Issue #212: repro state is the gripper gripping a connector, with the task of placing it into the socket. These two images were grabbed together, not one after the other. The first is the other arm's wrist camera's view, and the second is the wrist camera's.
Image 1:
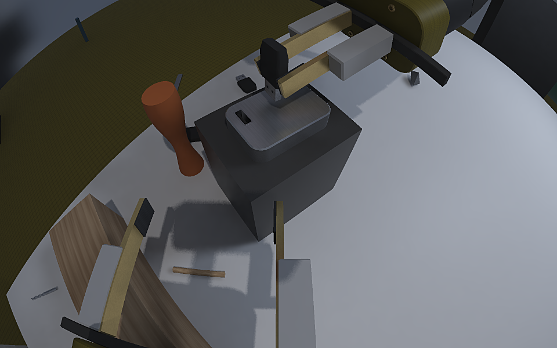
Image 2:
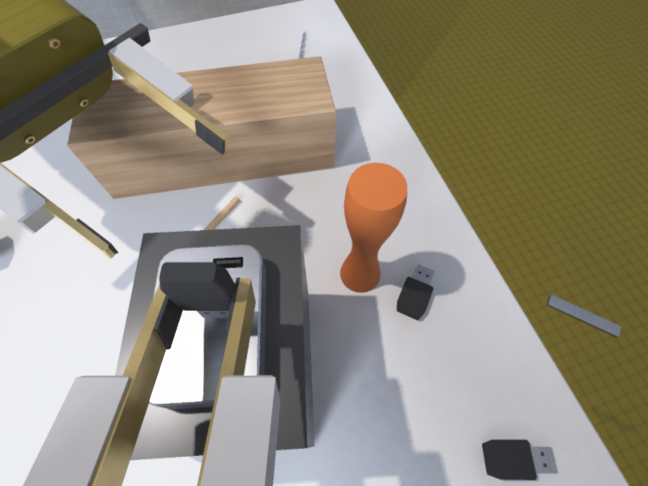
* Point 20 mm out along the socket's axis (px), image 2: (215, 239)
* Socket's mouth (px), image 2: (227, 262)
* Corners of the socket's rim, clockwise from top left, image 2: (213, 258), (243, 256), (243, 267), (212, 269)
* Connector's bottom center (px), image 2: (220, 311)
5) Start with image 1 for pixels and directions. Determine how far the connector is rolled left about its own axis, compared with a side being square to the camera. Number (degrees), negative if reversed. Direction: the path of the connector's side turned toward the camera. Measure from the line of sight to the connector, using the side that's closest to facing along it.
-33
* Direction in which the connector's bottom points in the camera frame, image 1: [-0.03, 0.49, 0.87]
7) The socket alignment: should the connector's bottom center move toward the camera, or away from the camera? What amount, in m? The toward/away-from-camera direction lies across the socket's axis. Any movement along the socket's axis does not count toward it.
Toward, 0.0116 m
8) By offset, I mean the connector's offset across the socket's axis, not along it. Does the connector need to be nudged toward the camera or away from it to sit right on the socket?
Toward it
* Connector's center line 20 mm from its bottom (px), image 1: (273, 68)
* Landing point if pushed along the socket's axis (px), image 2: (224, 316)
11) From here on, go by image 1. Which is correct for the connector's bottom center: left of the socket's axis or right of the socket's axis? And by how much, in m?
Right, 0.0187 m
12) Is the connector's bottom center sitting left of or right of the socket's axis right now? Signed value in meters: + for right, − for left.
0.0187
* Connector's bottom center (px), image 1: (273, 94)
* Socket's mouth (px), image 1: (243, 116)
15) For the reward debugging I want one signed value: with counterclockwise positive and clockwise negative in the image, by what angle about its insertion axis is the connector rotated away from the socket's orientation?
-3°
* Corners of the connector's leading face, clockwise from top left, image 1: (264, 90), (270, 88), (281, 99), (275, 101)
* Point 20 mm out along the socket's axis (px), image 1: (240, 91)
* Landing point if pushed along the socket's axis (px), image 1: (272, 102)
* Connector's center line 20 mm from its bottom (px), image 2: (204, 292)
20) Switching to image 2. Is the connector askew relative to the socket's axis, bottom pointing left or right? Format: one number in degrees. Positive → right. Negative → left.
0
